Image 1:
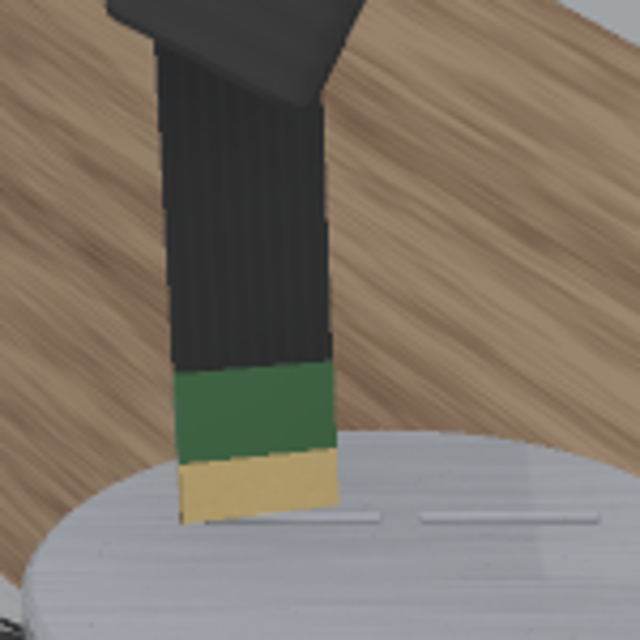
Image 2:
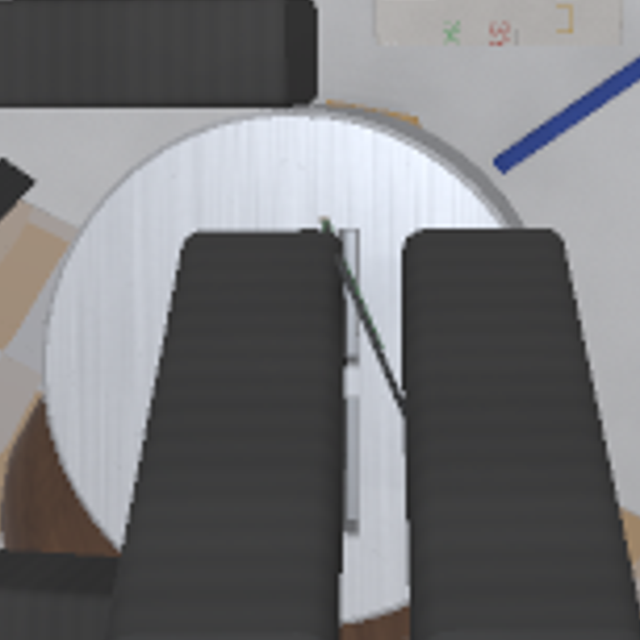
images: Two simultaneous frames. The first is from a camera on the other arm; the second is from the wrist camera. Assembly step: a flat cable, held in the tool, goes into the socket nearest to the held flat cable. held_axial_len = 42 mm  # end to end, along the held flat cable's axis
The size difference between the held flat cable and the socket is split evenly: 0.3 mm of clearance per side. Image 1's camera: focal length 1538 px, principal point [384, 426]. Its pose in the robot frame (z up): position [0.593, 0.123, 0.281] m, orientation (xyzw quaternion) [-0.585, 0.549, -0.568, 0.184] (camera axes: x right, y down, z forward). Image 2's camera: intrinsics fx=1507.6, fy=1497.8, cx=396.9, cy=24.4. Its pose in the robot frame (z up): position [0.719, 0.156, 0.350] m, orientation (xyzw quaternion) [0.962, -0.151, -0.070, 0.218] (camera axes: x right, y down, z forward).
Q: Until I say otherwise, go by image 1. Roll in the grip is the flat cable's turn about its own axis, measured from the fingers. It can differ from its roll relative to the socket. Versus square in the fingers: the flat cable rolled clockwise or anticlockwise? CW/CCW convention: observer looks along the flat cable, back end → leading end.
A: anticlockwise
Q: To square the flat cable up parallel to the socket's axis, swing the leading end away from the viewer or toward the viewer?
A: away
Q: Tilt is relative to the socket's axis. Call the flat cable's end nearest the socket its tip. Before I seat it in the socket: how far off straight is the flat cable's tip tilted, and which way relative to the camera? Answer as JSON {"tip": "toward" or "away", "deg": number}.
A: {"tip": "toward", "deg": 10.6}
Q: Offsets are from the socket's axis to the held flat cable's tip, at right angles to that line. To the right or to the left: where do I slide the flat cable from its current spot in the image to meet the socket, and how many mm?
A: To the right, 2.1 mm
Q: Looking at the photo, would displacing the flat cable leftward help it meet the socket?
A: No
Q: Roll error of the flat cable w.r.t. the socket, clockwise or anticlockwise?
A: anticlockwise
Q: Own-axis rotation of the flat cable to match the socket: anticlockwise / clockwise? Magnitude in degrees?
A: clockwise, 22.8 degrees
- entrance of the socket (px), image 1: [291, 519]
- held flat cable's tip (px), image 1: [260, 513]
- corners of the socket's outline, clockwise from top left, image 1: [206, 515], [377, 515], [377, 523], [204, 523]
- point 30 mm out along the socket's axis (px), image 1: [281, 68]
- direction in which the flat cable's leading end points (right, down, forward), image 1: [0.03, 0.98, 0.17]
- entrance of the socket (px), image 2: [347, 298]
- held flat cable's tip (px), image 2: [347, 275]
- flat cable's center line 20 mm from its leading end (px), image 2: [359, 303]
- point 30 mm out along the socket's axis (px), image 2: [286, 366]
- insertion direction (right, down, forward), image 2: [0.11, 0.03, 0.99]
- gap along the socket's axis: 0.4 mm
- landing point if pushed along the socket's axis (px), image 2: [348, 274]
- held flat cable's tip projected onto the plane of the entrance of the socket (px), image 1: [260, 518]
